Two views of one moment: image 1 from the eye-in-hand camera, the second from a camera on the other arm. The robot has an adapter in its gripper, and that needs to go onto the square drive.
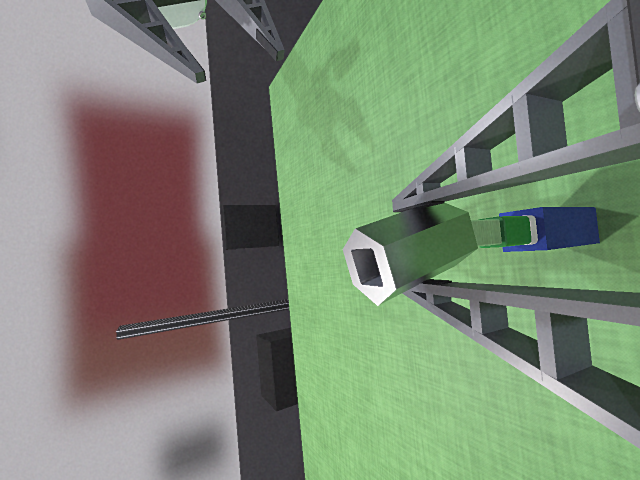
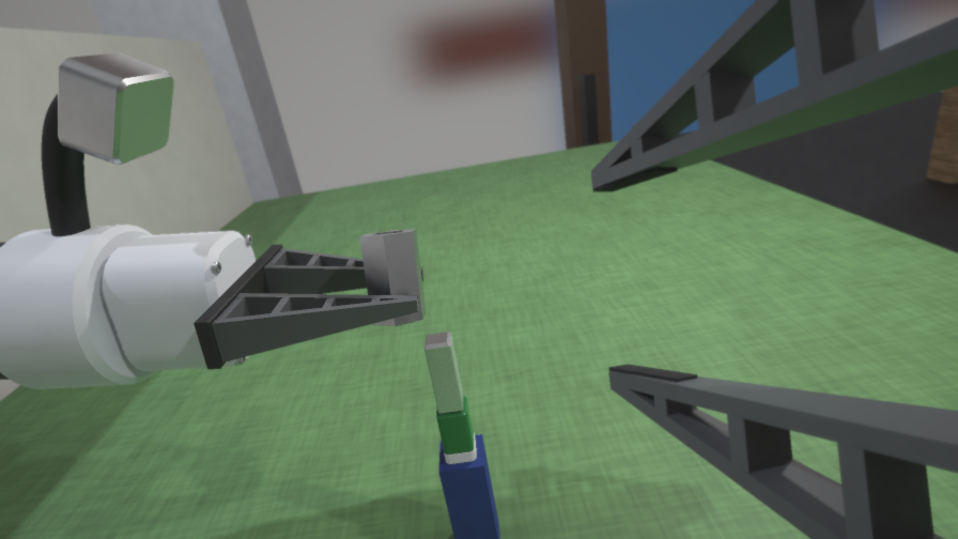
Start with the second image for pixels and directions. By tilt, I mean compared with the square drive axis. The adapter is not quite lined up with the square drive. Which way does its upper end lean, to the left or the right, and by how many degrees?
To the right, 5.4°
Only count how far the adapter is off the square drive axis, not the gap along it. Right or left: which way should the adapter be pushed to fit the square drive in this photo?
It should be pushed to the right.
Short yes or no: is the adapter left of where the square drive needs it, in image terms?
Yes
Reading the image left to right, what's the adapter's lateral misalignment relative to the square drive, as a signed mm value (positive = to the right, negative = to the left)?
-15.2 mm
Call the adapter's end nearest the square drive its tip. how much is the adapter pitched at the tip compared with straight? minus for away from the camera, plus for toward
+13.3°
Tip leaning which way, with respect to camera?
Toward the camera.
